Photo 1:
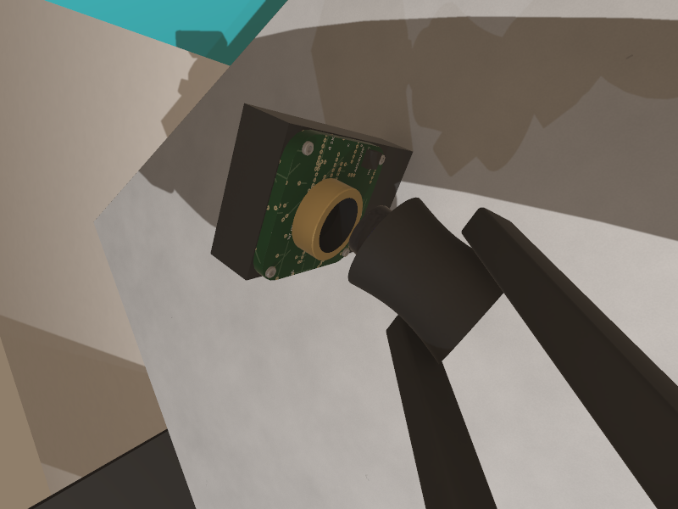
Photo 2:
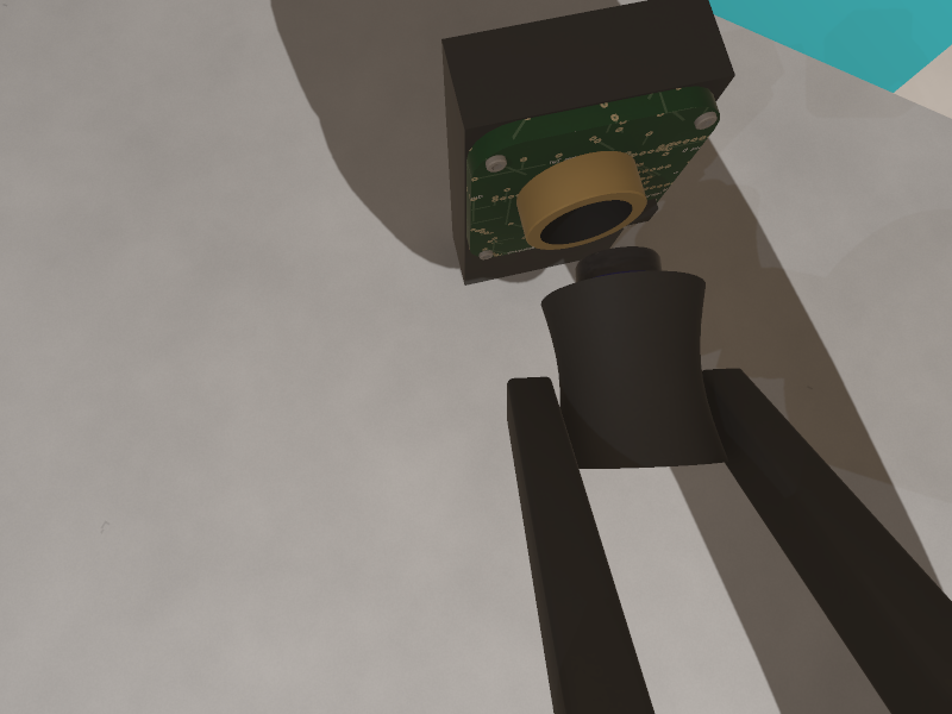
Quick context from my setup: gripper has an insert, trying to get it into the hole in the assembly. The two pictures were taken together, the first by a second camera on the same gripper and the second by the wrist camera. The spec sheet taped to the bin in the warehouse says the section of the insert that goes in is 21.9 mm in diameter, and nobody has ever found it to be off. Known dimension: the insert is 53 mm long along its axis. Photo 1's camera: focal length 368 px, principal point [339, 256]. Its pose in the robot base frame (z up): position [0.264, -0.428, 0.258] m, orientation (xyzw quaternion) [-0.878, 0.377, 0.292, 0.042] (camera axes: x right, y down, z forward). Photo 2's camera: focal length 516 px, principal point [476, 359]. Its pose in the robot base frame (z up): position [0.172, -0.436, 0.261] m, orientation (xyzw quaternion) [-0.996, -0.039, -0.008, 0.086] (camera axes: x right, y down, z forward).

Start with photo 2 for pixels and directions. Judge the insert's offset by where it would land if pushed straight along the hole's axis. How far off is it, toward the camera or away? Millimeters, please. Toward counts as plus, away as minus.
-2 mm

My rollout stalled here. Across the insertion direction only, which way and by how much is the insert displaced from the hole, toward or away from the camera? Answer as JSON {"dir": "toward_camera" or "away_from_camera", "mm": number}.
{"dir": "away_from_camera", "mm": 2}

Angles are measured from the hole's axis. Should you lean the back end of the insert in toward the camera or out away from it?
away

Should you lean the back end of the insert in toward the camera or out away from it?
away

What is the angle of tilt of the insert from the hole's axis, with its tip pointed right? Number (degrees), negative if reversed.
10

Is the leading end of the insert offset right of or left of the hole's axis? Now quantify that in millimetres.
right, 5 mm

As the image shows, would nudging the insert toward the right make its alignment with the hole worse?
Yes
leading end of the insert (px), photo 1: [367, 227]
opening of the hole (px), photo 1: [339, 226]
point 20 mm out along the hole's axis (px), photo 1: [379, 248]
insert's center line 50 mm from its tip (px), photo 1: [472, 313]
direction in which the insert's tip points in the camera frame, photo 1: [-0.70, -0.62, 0.35]
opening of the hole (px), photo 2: [585, 224]
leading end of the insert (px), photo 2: [616, 261]
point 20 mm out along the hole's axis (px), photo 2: [605, 294]
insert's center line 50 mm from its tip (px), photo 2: [635, 453]
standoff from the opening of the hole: 12 mm
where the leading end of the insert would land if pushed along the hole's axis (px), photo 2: [604, 220]
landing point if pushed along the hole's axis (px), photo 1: [343, 214]

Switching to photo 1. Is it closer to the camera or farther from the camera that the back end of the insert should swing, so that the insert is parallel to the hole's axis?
closer

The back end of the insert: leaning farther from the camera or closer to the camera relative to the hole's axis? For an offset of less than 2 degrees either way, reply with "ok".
farther
